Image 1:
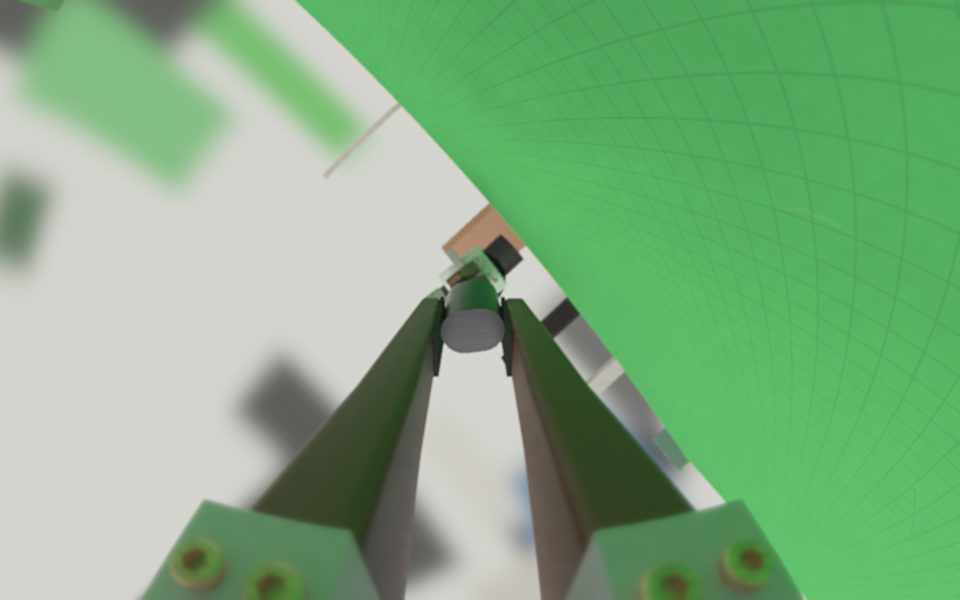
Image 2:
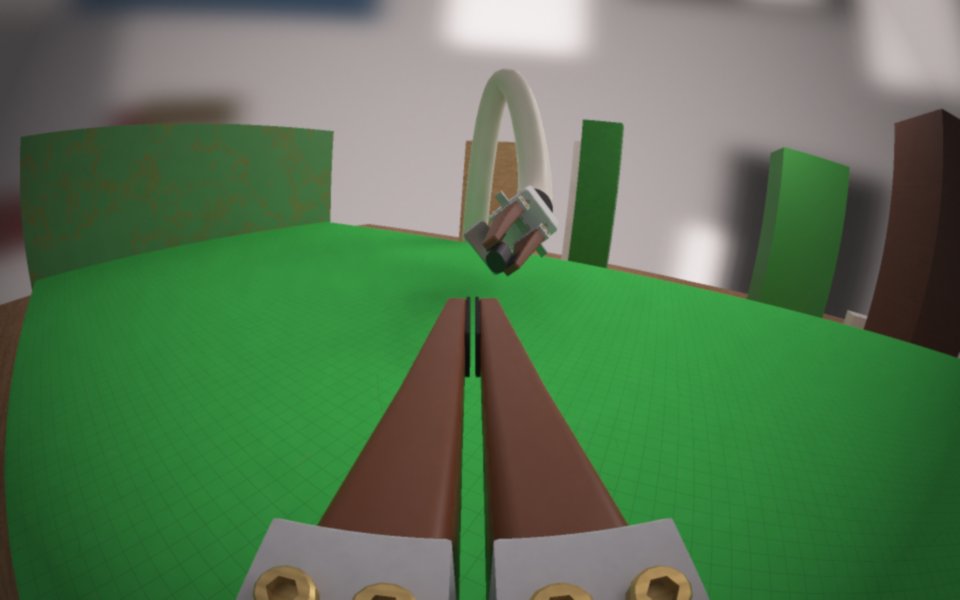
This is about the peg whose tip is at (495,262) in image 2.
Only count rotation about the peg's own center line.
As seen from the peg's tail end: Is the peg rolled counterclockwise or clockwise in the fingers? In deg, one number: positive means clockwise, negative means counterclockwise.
-8

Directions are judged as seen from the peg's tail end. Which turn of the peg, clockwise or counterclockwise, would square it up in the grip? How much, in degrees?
clockwise, 8 degrees
